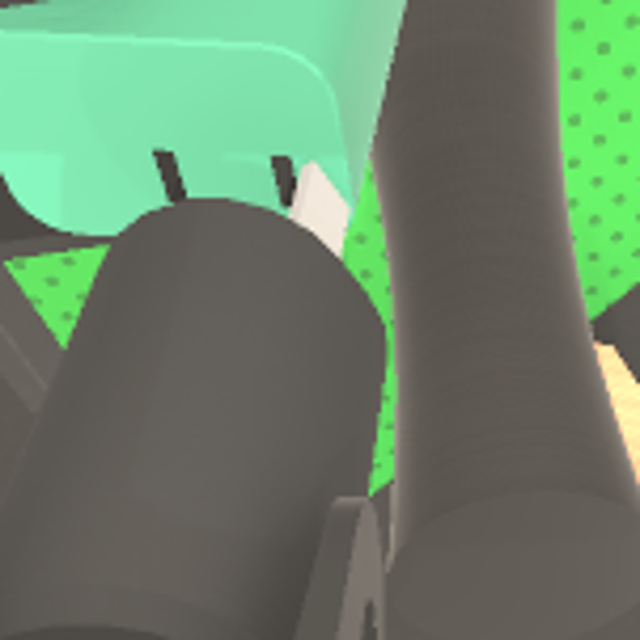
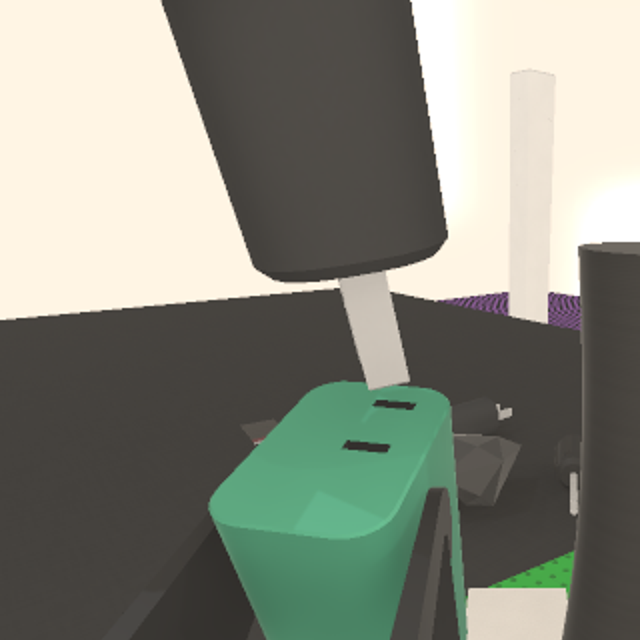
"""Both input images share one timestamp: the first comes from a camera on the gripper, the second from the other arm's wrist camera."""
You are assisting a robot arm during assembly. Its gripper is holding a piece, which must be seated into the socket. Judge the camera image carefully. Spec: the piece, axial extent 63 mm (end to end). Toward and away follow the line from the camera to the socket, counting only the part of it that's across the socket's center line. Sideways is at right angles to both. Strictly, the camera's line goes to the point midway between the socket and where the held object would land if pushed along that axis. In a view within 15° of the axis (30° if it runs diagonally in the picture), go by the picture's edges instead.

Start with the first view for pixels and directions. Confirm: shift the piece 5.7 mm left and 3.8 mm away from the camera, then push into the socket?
No. Tilt the piece's tail end 8° away from the camera, pivoting on its leading end. Turn it 29° clockwise, as seen from its tail end. Then make that move, and push it straight in.
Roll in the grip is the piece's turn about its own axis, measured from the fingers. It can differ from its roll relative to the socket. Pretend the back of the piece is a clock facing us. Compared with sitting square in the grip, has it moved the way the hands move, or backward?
It has moved backward, 29°.
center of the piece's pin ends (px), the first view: (277, 210)
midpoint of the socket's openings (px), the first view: (228, 180)
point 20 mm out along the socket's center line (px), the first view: (184, 312)
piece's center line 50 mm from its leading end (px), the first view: (179, 577)
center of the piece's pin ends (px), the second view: (383, 372)
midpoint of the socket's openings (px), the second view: (381, 424)
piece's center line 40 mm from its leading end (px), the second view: (308, 66)
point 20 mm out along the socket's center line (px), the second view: (360, 300)
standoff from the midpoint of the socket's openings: 5.8 mm
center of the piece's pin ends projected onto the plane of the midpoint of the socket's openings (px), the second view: (388, 402)
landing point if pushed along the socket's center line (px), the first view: (288, 174)
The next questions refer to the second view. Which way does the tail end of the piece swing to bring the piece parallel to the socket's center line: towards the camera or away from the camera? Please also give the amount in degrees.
towards, 6°
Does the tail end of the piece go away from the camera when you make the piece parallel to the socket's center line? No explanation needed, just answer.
no
